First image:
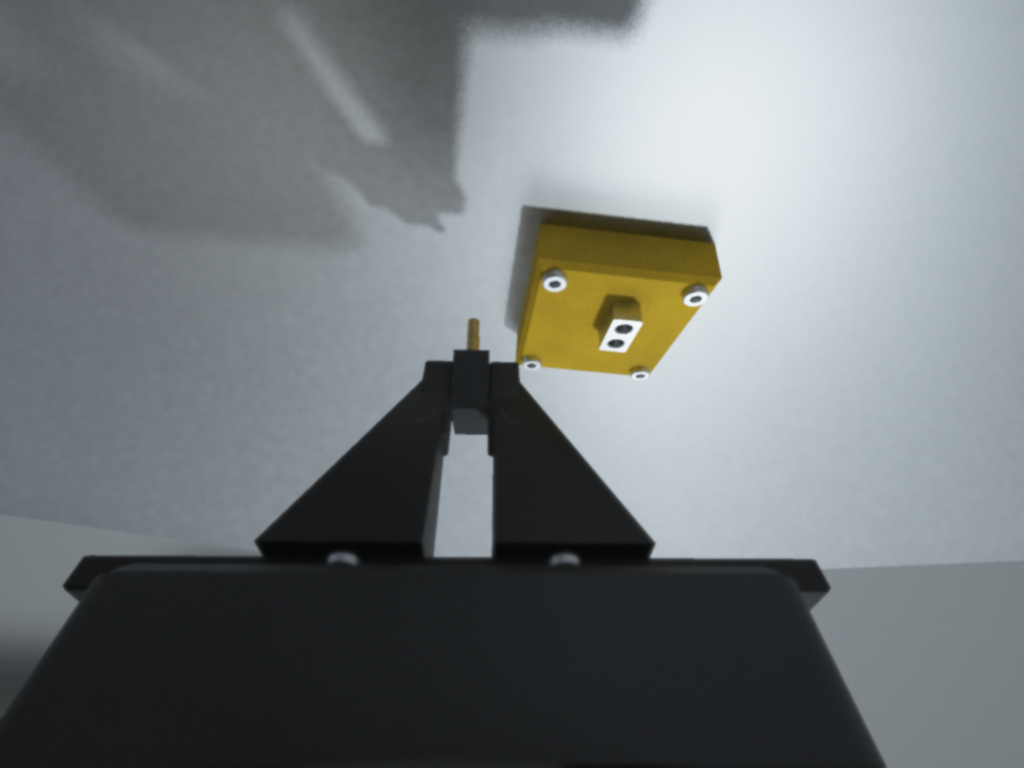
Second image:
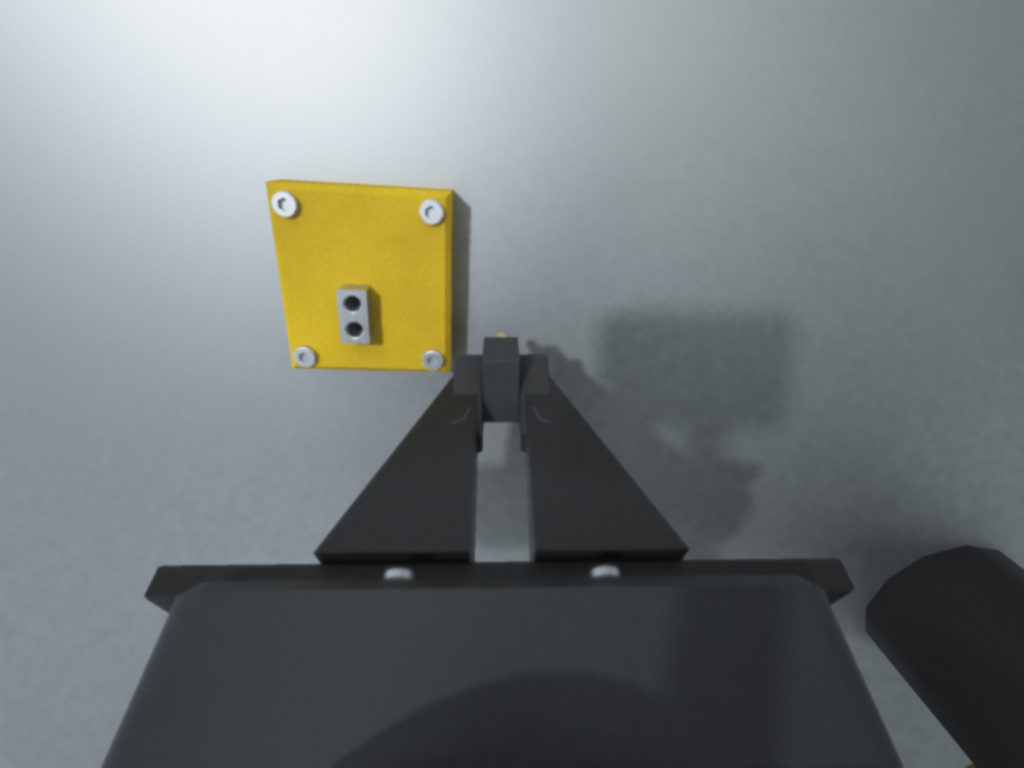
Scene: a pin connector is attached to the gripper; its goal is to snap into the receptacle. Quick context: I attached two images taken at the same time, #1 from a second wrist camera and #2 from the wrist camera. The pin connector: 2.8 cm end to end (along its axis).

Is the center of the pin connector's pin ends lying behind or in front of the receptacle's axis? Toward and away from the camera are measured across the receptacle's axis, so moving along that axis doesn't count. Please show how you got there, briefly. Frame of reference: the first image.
The first image: tip at [474, 329], receptacle at [619, 336]
The second image: tip at [501, 350], receptacle at [353, 317]
Let g be the gap along the axis, d the offset away from the first image's camera, and s the offset to the right in the first image
s ≈ -42.2 mm
In the first image it looks -5.4 mm out along the axis: 0.84 g + 0.54 d + 0.09 s = -5.4
In the second image it looks -16.9 mm out along the axis: 0.38 g - 0.64 d + 0.67 s = -16.9
Solving: g = 6.9 mm, d = -13.7 mm
=> in front
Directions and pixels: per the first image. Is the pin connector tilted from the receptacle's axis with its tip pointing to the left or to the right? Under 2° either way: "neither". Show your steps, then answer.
Tip at [474, 329]
20 mm back along its center line: [471, 394]
If it were straight, that would be at [467, 393]
The difference has a component of 4.3 px to the right
At about 3.82 px/mm, that's 4.3 / 3.82 = 1.1 mm
Its tail end leans asin(1.1 / 20) = 3° that way, so its tip points to the left
=> left
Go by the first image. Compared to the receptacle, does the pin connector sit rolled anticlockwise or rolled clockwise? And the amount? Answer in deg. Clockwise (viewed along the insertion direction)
anticlockwise, 3°
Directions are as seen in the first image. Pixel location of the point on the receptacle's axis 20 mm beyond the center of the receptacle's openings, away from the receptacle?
[623, 395]
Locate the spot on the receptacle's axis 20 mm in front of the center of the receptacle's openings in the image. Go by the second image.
[336, 341]
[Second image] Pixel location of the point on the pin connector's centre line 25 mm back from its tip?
[501, 387]
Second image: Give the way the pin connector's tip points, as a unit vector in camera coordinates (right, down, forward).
[-0.01, -0.43, 0.90]
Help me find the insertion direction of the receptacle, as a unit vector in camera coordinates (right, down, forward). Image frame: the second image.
[-0.07, -0.43, 0.90]
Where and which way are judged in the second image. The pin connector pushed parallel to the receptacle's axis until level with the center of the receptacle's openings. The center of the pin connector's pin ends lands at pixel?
[499, 342]
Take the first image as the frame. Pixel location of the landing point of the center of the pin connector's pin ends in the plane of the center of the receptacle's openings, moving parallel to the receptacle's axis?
[476, 309]
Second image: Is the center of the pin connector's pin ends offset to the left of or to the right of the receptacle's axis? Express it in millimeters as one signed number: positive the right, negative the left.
44.1
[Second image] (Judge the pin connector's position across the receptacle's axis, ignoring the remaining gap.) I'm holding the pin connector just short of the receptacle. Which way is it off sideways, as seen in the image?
Right.
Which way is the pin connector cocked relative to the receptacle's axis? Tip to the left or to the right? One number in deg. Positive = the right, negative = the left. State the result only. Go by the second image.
3
